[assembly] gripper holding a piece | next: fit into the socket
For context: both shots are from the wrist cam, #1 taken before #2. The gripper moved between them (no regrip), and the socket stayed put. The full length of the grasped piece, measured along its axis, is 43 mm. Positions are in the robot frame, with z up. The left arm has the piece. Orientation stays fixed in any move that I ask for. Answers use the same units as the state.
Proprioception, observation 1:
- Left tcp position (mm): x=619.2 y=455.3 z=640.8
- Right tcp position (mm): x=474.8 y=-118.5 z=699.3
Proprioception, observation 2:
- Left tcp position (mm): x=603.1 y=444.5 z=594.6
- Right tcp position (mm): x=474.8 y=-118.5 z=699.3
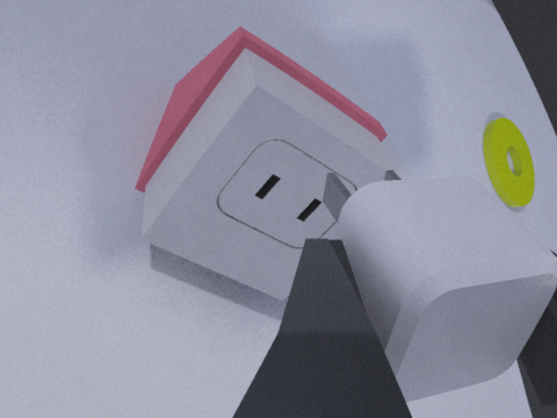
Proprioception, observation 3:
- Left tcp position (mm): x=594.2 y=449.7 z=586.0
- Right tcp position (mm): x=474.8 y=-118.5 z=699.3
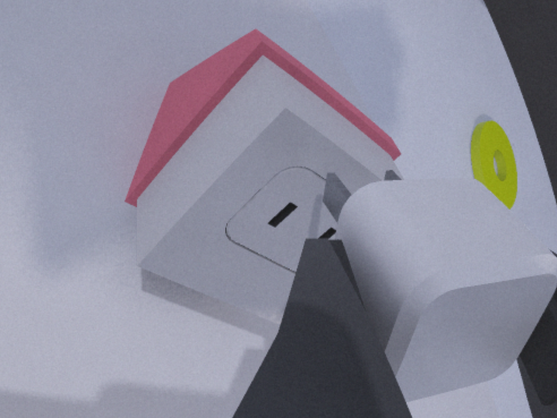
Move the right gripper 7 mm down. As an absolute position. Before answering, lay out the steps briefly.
Now at x=474.8 y=-118.5 z=699.3
Move by x=0.0 y=0.0 z=-7.0
x: 474.8 + 0.0 = 474.8
y: -118.5 + 0.0 = -118.5
z: 699.3 - 7.0 = 692.3
Final answer: x=474.8 y=-118.5 z=692.3
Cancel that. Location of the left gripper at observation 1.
x=619.2 y=455.3 z=640.8
